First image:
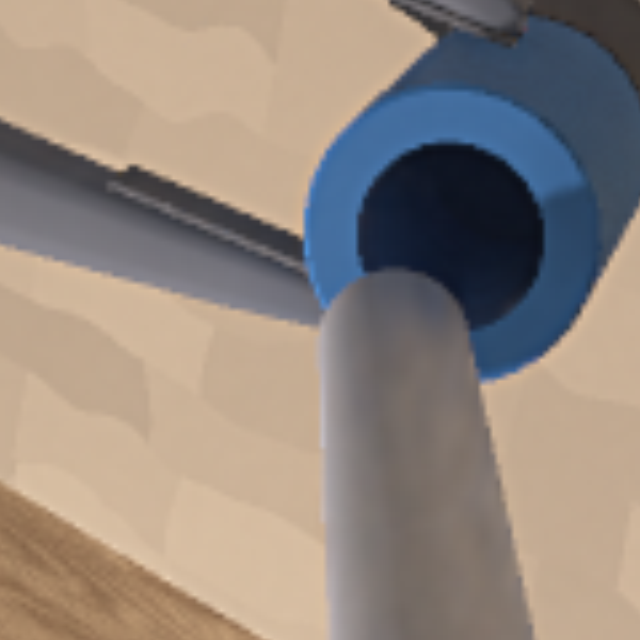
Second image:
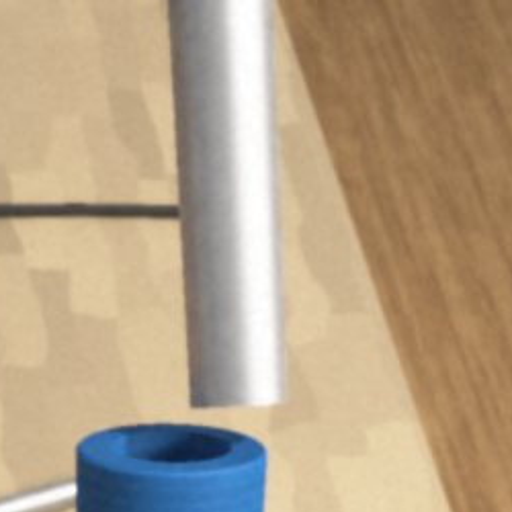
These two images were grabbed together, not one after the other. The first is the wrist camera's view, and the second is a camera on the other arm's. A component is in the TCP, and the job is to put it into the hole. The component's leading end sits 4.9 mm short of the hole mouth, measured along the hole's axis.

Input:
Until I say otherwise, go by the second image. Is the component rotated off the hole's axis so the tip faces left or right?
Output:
Right

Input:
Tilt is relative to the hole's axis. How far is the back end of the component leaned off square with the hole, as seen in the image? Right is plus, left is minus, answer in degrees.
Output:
-6°

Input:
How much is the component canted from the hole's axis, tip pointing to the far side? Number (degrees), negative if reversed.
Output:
-11

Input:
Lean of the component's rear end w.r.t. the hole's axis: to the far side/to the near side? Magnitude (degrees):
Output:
11° to the far side
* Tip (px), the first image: (393, 345)
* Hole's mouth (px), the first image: (449, 238)
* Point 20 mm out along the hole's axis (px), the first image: (398, 305)
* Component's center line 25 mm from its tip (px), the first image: (405, 441)
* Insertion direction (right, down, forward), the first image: [0.23, -0.42, 0.88]
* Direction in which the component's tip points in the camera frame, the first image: [0.02, -0.42, 0.91]
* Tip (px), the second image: (238, 404)
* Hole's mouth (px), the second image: (171, 445)
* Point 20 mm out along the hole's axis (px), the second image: (177, 260)
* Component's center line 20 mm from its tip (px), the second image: (230, 214)
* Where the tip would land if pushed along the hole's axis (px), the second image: (236, 447)
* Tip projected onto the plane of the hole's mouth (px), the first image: (405, 328)
